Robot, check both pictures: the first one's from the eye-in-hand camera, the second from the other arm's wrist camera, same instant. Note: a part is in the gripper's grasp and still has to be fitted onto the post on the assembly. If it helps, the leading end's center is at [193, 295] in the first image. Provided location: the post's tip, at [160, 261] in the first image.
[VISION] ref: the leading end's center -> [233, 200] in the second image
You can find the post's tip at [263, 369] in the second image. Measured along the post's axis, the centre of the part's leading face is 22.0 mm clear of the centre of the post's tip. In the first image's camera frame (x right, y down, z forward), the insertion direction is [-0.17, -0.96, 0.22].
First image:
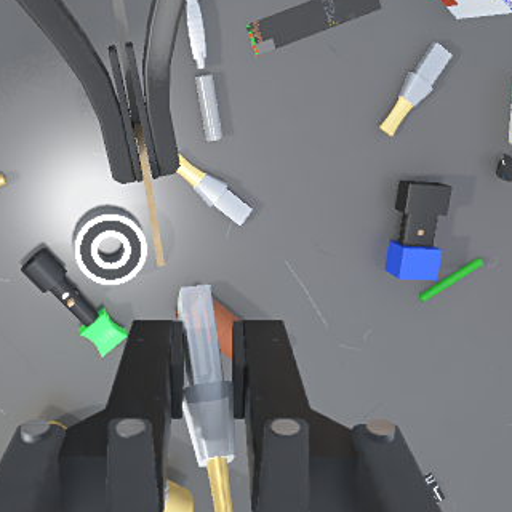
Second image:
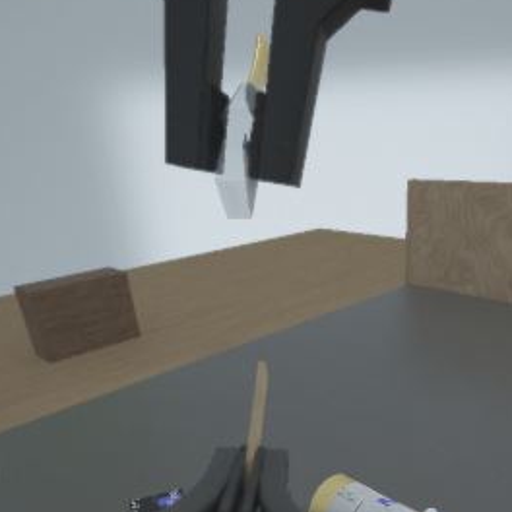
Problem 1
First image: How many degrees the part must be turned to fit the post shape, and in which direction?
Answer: 5.7° counterclockwise

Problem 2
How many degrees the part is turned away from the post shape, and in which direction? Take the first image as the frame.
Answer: 5.7° clockwise

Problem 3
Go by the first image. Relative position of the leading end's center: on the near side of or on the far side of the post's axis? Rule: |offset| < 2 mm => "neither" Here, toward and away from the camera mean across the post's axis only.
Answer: near side

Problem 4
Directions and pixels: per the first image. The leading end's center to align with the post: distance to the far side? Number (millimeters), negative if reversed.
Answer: 39

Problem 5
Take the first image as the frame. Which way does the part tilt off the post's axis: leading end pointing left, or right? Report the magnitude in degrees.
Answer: right, 1.6 degrees

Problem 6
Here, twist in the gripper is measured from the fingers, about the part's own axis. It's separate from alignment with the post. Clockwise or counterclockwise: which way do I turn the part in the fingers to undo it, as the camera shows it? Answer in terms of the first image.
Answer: counterclockwise

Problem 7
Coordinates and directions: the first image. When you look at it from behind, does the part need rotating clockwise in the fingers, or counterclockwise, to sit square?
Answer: counterclockwise

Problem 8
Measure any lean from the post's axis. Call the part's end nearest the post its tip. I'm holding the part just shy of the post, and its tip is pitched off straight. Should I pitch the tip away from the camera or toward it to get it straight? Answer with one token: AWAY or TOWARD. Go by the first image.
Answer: TOWARD

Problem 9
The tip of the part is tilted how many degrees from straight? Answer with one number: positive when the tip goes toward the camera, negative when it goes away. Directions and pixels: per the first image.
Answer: -4.3°

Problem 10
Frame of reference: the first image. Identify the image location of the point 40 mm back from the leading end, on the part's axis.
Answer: [219, 483]

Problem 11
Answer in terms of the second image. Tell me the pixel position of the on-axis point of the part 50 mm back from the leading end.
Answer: [260, 66]

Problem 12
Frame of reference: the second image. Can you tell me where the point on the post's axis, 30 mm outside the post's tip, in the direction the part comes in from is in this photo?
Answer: [273, 288]

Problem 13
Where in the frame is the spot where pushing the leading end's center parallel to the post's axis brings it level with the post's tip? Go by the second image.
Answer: [220, 269]

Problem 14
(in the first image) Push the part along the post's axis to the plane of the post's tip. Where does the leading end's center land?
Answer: [176, 200]
